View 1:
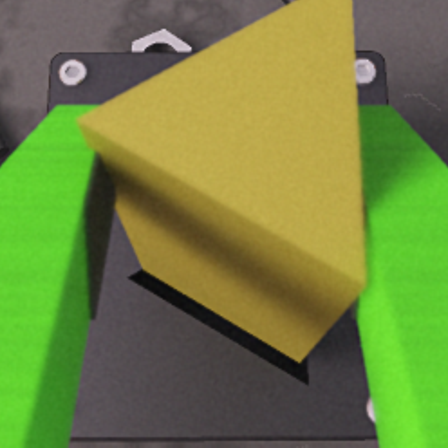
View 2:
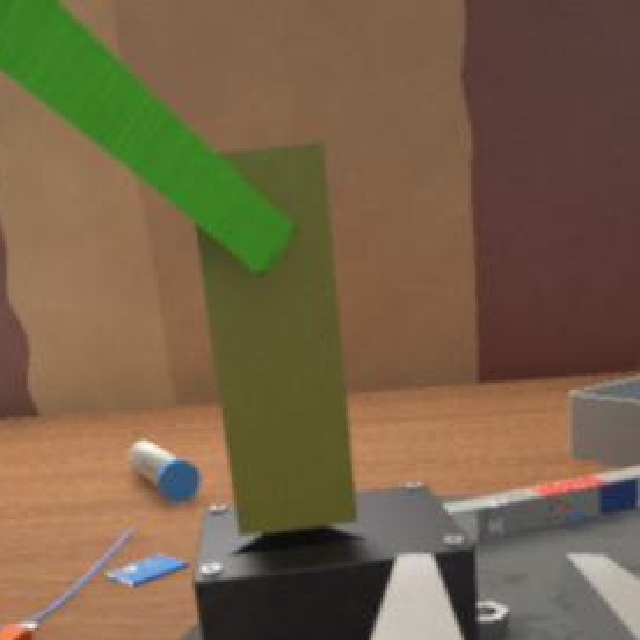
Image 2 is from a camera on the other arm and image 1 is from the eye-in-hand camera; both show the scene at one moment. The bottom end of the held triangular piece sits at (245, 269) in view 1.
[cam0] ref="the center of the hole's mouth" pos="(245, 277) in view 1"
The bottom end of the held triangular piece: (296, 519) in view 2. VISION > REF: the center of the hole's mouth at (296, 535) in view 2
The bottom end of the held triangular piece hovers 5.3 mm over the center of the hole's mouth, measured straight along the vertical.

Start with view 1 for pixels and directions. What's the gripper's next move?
It's lined up and straight, so guide it straight in.
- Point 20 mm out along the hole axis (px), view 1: (247, 261)
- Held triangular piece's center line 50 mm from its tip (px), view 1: (251, 219)
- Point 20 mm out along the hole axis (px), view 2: (288, 474)
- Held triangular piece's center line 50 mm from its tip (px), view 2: (278, 358)
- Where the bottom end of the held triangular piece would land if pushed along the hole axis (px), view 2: (298, 535)
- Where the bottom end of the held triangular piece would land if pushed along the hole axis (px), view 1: (245, 273)
